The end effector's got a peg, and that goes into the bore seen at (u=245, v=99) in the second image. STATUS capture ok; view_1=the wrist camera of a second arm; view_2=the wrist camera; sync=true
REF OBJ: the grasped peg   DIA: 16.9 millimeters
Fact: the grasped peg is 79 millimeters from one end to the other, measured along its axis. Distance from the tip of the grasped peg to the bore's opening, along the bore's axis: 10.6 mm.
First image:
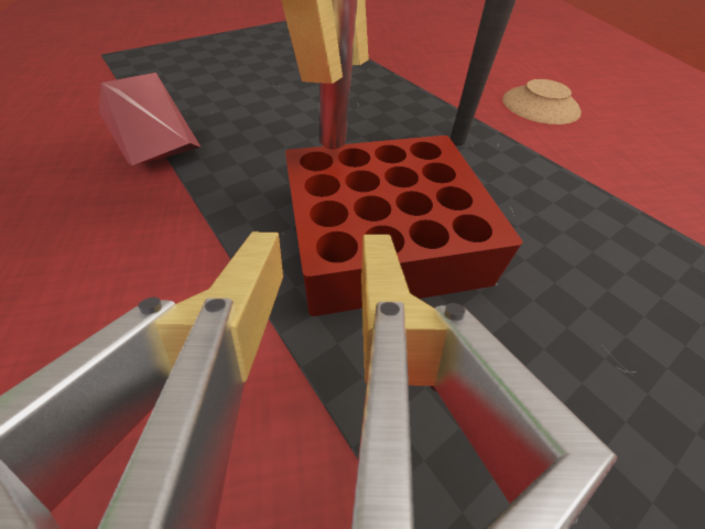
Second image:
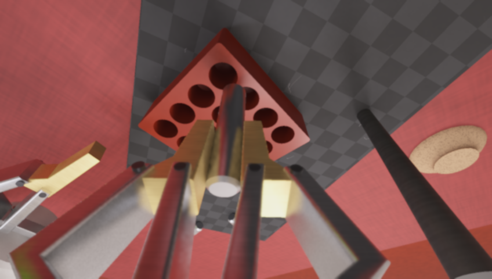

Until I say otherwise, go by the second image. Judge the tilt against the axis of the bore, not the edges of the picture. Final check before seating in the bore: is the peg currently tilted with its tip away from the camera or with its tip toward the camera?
It is tilted with its tip 4° toward the camera.
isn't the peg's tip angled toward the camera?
yes
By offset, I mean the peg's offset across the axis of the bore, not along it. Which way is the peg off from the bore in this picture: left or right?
left
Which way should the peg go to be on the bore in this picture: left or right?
right
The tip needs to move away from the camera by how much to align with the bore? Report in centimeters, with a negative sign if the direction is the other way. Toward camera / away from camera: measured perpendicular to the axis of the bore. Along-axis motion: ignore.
1.08
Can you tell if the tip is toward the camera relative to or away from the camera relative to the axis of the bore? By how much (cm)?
toward, 1.08 cm
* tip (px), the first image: (332, 143)
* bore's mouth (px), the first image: (354, 157)
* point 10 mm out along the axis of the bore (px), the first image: (354, 143)
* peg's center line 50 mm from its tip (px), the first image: (336, 55)
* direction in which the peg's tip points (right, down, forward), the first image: [-0.09, 0.59, 0.81]
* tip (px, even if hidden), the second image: (234, 92)
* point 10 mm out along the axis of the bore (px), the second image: (245, 105)
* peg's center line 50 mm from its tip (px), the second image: (228, 143)
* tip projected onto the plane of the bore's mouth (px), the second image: (235, 85)
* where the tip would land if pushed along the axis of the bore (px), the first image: (332, 157)
